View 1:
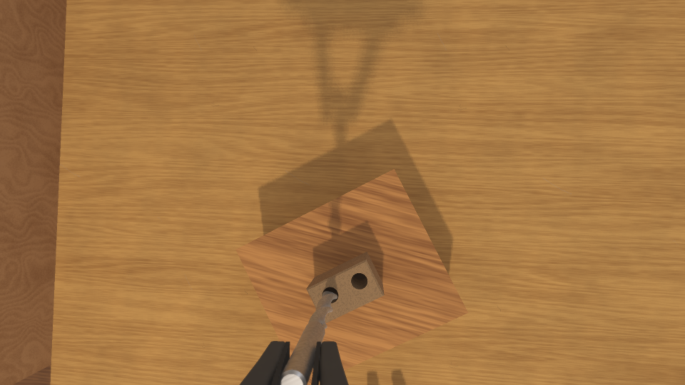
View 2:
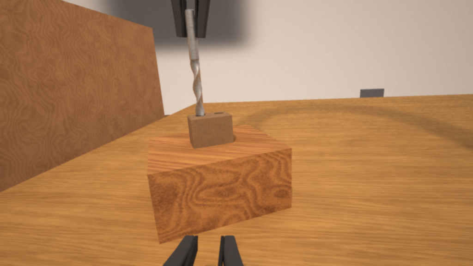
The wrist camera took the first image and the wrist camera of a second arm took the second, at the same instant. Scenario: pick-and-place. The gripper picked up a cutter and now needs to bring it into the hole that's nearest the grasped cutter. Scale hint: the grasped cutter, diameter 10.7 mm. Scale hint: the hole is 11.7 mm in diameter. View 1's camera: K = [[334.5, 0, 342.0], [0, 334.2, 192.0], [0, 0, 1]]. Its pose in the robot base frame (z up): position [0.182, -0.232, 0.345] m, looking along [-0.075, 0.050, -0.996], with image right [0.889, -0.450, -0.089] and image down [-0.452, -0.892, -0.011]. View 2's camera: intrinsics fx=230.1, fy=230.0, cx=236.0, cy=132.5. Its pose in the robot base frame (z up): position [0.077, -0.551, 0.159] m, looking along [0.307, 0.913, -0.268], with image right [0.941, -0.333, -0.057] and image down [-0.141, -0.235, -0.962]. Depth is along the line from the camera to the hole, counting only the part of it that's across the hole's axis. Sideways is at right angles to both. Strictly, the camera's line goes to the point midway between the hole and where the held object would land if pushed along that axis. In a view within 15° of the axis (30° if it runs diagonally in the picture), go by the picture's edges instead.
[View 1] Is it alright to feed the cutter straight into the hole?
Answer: Yes. It's lined up and straight, so guide it straight in.

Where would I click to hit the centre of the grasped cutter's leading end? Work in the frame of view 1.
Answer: (330, 295)

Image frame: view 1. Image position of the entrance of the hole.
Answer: (330, 295)

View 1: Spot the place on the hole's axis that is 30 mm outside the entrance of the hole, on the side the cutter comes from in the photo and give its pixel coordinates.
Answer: (324, 309)

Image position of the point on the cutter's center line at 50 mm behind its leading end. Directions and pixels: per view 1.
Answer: (319, 321)

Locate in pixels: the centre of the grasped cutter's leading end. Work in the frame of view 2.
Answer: (200, 115)

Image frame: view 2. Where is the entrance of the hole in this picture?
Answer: (200, 115)

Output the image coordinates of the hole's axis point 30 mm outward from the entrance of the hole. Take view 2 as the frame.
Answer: (197, 89)

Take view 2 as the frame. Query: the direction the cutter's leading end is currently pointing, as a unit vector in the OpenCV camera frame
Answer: [0.06, 0.96, 0.27]

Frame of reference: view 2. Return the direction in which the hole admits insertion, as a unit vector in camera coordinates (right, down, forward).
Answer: [0.06, 0.96, 0.27]

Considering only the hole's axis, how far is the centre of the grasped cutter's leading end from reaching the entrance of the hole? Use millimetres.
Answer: 0.2 mm

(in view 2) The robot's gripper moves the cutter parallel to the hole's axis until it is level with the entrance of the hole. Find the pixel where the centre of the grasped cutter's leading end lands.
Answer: (200, 115)

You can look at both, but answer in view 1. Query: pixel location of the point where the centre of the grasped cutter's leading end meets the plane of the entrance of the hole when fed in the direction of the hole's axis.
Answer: (330, 295)
